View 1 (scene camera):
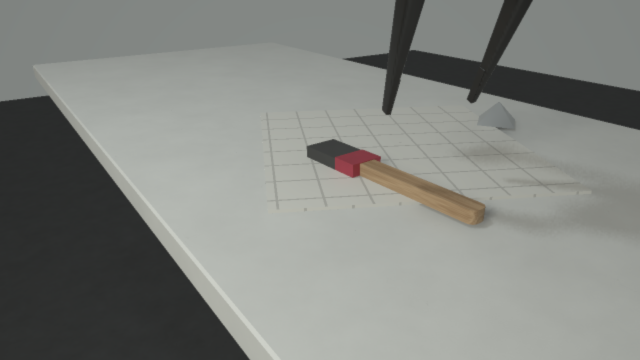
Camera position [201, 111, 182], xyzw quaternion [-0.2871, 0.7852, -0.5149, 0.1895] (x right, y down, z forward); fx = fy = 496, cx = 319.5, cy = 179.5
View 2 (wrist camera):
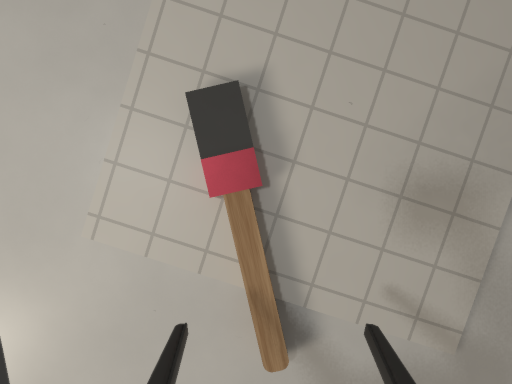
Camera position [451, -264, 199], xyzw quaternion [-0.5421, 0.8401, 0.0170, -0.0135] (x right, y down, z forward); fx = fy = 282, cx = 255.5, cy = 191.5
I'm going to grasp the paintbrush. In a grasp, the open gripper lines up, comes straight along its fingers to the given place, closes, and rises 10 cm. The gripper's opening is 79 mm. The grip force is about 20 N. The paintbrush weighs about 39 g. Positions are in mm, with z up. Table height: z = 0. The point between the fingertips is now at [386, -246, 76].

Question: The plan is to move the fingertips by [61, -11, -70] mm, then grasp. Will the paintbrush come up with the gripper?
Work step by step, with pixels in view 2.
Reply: Open fingertips: [188, 187] and [304, 188]
Their height above the table: 7 mm
Way in: clear.
The fingers overlap it by 8 mm from their tips.
Width at the pads: 36 mm
Once gripped, the pads press on it about 5° from head-on.
Weight: about 39 g
Center of mass: [240, 207]
The pads can hold that.
Answer: Yes
